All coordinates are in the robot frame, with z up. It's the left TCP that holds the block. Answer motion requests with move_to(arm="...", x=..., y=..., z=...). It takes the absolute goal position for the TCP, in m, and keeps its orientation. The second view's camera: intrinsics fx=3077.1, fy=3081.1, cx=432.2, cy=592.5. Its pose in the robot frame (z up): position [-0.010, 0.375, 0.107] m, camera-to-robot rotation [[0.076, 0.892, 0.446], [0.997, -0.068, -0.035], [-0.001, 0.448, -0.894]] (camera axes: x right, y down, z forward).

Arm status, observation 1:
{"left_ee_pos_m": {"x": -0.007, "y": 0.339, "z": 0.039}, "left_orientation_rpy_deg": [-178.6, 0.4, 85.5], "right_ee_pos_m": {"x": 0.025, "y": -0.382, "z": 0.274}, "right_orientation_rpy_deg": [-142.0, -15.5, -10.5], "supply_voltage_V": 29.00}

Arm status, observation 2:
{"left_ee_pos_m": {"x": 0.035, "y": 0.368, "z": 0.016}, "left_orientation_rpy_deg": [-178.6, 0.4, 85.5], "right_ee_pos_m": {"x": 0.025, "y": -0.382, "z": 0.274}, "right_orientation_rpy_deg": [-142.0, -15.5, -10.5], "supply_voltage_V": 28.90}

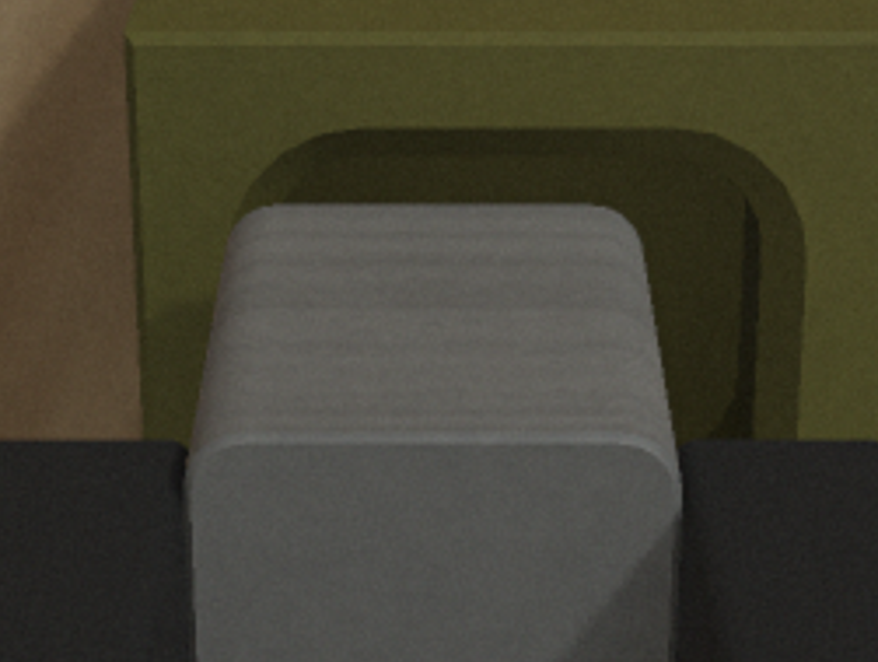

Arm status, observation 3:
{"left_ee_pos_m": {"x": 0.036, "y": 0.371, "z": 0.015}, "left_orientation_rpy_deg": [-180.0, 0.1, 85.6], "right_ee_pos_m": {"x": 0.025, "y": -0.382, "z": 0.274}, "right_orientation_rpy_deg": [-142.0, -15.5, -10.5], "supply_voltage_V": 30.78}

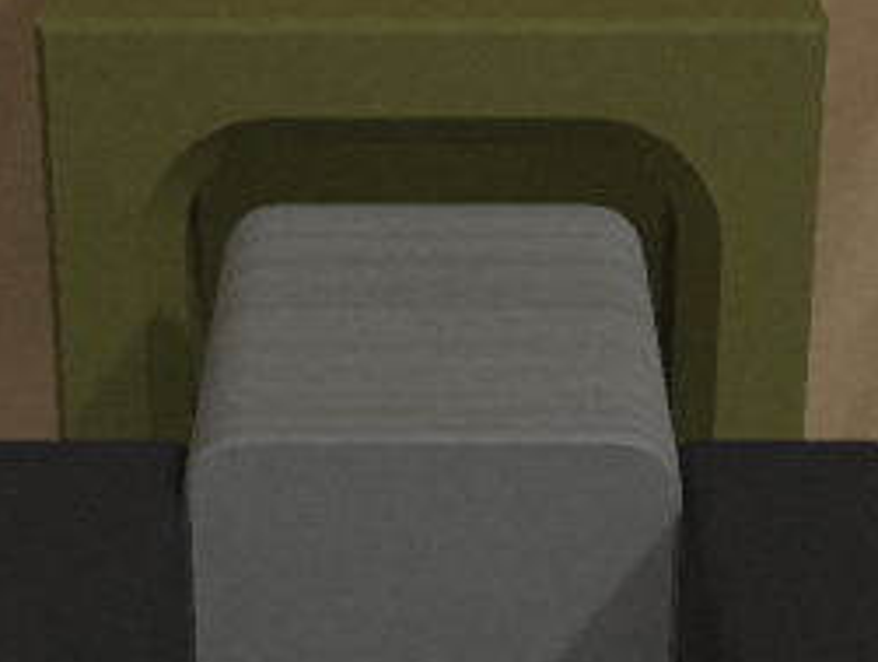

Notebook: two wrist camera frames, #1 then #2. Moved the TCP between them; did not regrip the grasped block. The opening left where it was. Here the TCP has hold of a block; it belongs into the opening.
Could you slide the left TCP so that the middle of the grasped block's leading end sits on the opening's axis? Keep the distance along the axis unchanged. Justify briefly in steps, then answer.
Now at {"x": 0.036, "y": 0.371, "z": 0.015}
Move by {"x": 0.001, "y": 0.000, "z": 0.000}
x: 0.036 + 0.001 = 0.037
y: 0.371 + 0.000 = 0.371
z: 0.015 + 0.000 = 0.015
So: move_to(arm="left", x=0.037, y=0.371, z=0.015)

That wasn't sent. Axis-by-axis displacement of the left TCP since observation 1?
{"x": 0.043, "y": 0.032, "z": -0.024}

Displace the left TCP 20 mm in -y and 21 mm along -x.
move_to(arm="left", x=0.015, y=0.351, z=0.015)
